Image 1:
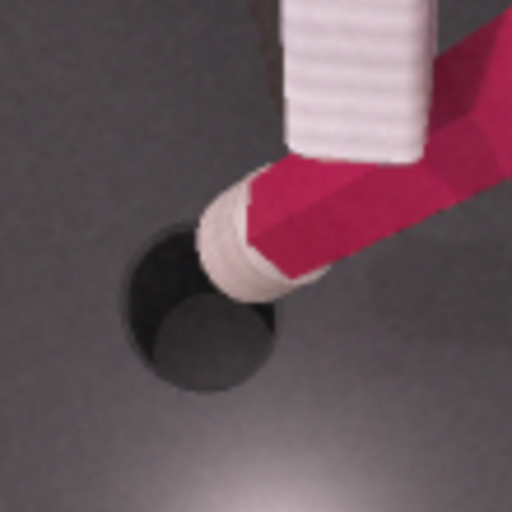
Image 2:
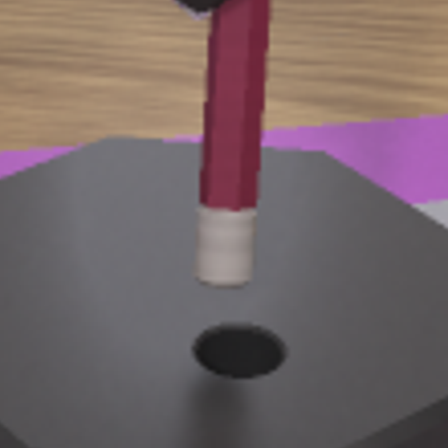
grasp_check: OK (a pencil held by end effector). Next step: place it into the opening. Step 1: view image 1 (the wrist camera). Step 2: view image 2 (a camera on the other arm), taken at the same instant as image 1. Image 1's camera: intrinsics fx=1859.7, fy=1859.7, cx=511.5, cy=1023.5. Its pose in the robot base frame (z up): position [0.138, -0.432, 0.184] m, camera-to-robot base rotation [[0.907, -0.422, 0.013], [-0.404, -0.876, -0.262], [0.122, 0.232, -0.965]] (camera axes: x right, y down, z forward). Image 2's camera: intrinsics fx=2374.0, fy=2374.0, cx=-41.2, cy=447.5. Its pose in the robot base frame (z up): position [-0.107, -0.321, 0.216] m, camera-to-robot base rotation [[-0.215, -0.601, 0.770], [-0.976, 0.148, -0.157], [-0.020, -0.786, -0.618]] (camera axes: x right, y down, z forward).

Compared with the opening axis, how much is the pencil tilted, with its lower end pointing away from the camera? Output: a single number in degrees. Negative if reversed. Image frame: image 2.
-19
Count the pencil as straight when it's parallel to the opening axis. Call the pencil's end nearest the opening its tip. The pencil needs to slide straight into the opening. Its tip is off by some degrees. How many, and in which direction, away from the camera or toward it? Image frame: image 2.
19 degrees, toward the camera.
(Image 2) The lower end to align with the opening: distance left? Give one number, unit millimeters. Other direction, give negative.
-2.8
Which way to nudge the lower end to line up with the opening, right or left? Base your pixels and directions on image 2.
Right
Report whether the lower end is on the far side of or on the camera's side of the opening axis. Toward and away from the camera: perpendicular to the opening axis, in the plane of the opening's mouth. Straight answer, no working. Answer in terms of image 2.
Far side
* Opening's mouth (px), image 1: [201, 307]
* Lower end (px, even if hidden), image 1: [245, 248]
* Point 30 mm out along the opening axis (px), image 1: [183, 242]
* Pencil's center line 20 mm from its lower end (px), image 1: [341, 194]
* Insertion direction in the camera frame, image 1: [-0.12, -0.23, 0.96]
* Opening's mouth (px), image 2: [239, 350]
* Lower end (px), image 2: [222, 283]
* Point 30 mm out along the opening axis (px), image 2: [252, 160]
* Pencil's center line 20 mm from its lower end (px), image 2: [232, 137]
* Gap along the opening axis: 8.2 mm
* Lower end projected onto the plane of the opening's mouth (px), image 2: [219, 332]
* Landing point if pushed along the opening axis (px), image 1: [247, 266]
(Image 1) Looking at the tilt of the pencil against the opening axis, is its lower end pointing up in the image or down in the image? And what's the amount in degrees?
1° down
